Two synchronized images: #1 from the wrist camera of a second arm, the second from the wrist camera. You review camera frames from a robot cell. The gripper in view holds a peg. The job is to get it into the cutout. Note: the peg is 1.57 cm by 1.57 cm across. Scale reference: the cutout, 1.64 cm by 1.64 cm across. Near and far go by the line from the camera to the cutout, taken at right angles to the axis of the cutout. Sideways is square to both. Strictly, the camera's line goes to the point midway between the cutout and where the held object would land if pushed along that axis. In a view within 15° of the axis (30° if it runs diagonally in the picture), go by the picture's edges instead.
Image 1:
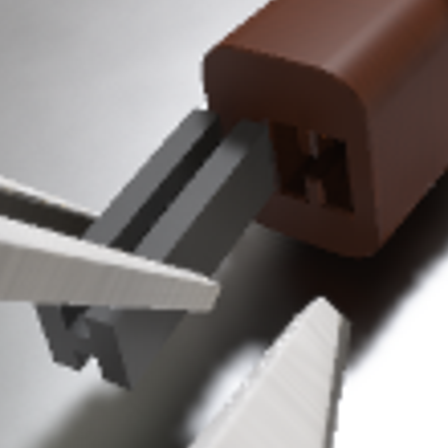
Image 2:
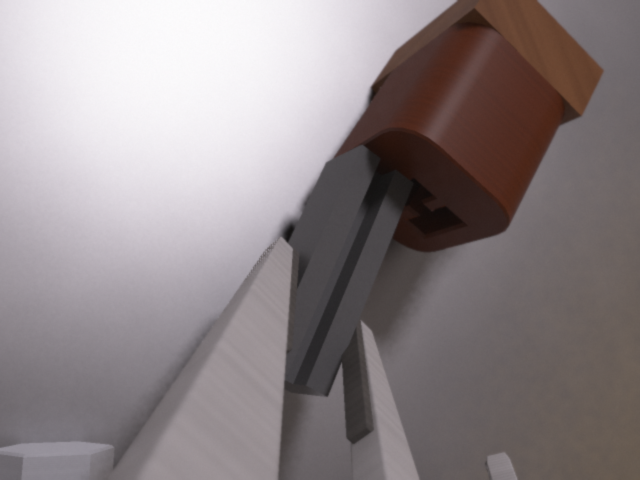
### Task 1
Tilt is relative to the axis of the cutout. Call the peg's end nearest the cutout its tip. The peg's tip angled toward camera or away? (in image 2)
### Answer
toward
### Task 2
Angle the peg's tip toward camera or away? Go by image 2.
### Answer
away
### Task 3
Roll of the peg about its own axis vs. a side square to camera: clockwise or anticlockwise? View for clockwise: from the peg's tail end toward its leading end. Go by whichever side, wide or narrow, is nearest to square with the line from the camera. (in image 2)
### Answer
clockwise
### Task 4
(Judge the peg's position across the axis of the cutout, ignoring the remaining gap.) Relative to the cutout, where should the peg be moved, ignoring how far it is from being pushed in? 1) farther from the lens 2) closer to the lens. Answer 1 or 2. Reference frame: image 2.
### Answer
1
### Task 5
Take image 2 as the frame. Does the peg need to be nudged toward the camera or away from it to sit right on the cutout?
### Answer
Away from it
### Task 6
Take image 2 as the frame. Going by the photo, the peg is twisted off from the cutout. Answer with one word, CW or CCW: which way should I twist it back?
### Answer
CCW
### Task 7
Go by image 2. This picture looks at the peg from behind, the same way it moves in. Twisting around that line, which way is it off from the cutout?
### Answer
Clockwise.
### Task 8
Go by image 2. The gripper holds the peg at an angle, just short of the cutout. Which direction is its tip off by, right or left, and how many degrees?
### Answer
Left, 8 degrees
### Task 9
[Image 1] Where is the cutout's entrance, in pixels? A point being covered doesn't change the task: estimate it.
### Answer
(308, 168)
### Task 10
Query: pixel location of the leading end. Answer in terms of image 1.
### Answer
(234, 149)
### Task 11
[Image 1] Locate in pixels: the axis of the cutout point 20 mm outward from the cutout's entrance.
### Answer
(244, 235)
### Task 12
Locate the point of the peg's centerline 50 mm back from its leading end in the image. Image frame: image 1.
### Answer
(90, 334)
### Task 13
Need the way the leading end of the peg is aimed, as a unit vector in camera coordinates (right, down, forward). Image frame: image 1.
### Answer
[0.37, -0.69, 0.62]
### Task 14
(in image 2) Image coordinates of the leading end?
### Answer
(368, 172)
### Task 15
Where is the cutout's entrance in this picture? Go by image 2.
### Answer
(419, 210)
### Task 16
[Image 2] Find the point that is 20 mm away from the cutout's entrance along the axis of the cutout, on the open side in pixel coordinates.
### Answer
(381, 275)
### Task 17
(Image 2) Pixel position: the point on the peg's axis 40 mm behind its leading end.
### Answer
(302, 324)
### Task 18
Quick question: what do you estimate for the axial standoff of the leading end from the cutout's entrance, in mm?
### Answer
1.4 mm
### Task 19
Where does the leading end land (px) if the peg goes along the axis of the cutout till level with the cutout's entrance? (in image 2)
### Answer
(371, 167)
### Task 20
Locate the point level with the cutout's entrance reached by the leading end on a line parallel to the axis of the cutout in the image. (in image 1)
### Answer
(238, 145)
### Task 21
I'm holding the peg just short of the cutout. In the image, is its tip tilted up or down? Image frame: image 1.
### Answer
Up
